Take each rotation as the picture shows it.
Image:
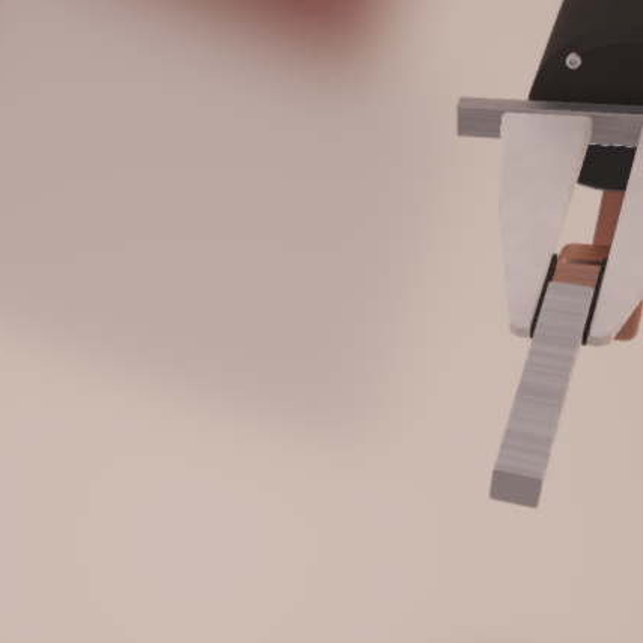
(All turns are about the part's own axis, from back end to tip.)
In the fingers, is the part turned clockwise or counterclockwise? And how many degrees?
Clockwise, 3.5°
